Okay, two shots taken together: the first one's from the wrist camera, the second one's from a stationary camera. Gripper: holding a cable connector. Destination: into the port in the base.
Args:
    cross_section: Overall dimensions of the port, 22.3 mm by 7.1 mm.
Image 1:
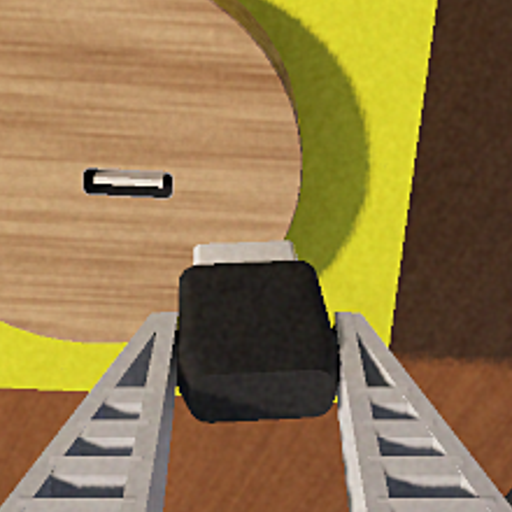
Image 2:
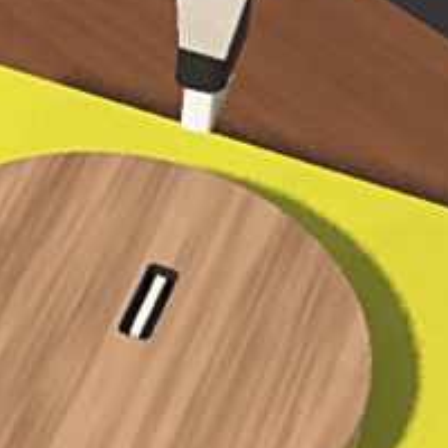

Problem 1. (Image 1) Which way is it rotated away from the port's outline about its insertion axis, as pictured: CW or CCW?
CCW
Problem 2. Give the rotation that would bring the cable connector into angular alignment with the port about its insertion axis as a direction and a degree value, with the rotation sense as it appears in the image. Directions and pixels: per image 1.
clockwise 3 deg
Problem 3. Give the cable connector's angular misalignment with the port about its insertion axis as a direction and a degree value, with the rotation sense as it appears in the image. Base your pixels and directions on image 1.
anticlockwise 3 deg
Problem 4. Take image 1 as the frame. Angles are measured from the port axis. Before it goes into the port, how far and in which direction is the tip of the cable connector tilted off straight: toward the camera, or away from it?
4° away from the camera
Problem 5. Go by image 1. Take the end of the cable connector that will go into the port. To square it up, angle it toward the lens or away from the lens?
Toward the lens
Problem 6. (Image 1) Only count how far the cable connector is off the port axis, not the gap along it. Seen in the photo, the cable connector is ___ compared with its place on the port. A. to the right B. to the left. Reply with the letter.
A
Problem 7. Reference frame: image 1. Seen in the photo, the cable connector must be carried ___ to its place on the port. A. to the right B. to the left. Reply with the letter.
B
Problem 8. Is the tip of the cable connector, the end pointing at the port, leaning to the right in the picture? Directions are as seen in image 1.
No
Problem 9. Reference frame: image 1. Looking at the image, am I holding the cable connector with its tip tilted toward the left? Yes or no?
Yes
